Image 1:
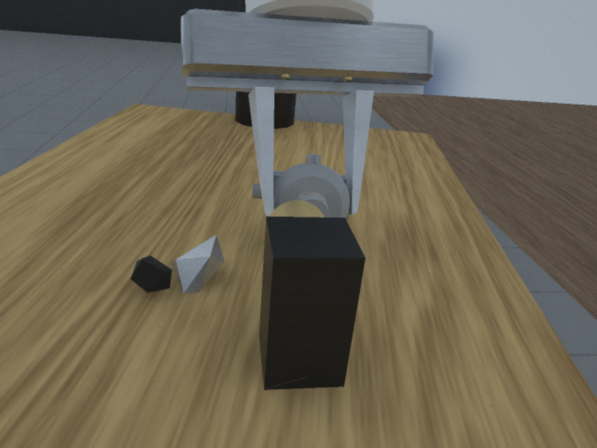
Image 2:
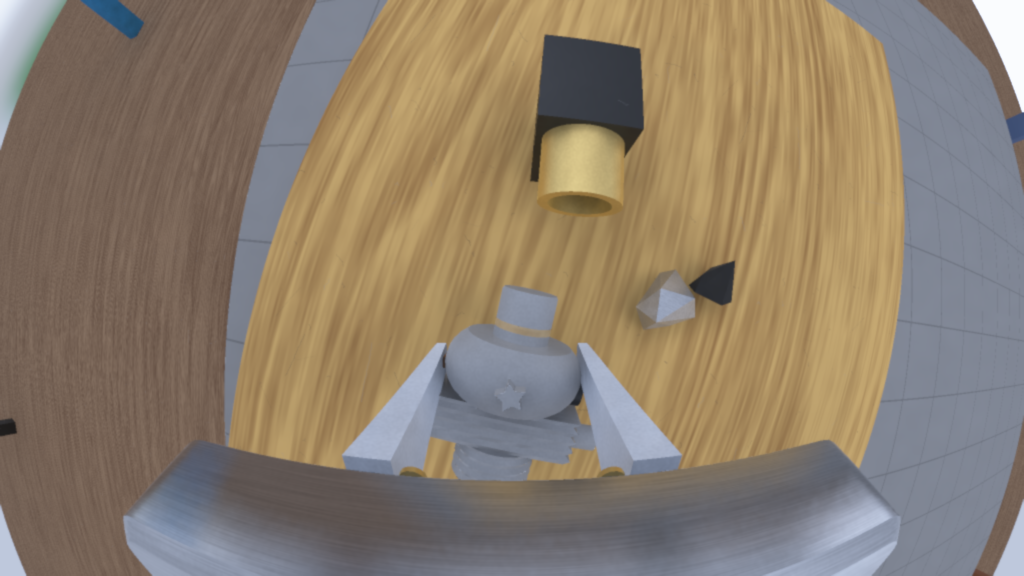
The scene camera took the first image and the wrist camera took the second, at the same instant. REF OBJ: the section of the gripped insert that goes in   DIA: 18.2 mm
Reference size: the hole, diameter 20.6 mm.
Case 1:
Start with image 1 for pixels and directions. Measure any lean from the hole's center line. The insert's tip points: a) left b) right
a
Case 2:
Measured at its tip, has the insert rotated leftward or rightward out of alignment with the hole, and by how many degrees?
Leftward, 3°
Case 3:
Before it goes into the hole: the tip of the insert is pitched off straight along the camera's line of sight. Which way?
Toward the lens
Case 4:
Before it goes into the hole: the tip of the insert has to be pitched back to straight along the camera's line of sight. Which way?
Away from the lens
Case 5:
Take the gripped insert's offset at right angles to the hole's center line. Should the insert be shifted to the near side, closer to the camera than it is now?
Yes
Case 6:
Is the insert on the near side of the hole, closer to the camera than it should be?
No
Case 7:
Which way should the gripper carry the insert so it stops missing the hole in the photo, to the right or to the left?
It should carry it to the left.
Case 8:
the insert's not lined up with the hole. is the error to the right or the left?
to the right
